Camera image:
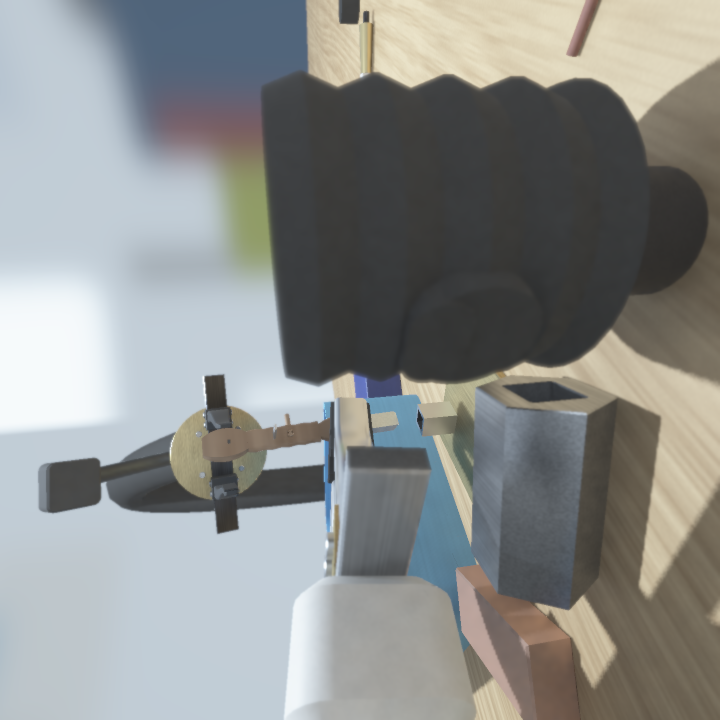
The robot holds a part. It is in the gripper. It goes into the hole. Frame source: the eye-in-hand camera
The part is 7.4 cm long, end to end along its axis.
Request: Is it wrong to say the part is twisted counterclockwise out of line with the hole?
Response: Yes
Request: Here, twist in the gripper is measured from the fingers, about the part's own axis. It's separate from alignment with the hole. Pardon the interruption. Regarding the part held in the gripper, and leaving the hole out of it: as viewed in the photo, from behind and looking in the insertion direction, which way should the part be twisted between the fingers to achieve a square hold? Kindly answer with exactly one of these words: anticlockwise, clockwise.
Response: anticlockwise
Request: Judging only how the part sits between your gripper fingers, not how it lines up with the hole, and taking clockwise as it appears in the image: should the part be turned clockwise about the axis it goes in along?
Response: No
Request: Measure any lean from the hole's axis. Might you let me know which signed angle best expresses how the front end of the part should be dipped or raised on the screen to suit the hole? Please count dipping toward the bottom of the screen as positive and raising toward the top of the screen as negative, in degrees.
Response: +3°
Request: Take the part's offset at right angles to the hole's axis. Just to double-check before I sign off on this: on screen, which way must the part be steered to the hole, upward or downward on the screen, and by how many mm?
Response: Downward, 1 mm
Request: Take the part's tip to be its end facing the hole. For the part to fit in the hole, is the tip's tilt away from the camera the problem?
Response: Yes
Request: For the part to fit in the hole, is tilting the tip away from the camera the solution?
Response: No
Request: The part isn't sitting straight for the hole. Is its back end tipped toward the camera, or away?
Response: Toward
